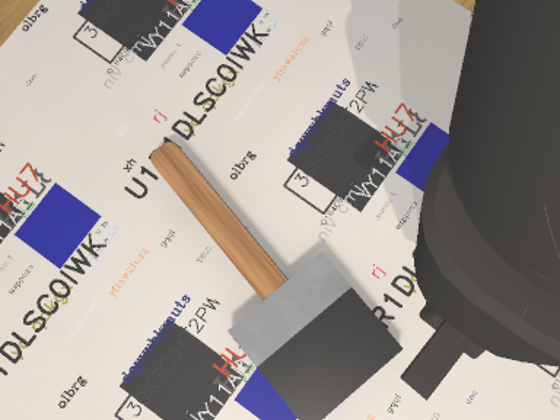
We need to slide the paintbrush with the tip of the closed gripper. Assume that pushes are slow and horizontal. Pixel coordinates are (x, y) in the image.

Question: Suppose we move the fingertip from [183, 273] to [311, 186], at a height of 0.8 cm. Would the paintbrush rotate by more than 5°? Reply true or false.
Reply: true
